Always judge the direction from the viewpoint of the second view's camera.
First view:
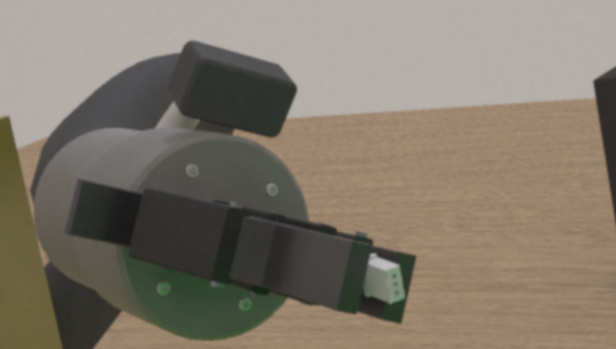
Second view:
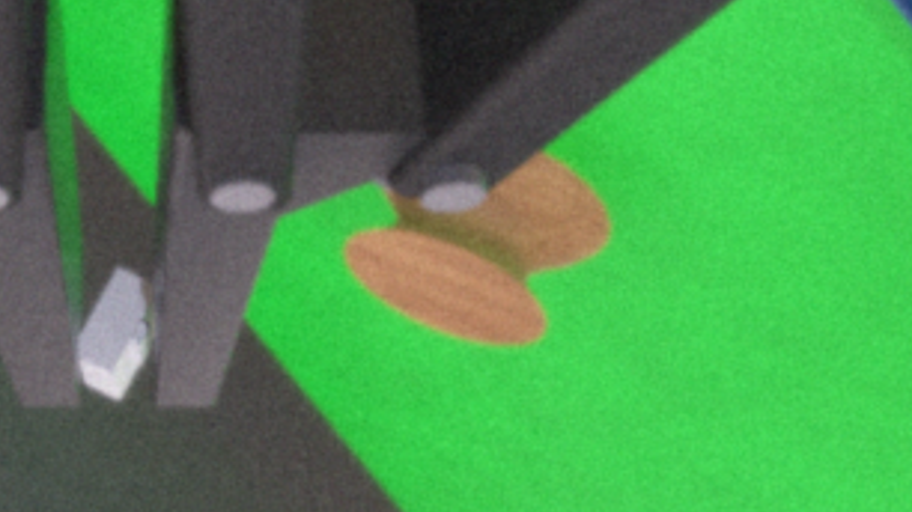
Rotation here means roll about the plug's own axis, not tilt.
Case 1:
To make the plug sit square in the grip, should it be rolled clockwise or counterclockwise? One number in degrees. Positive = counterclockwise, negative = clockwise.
28

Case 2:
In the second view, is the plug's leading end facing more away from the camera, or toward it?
away
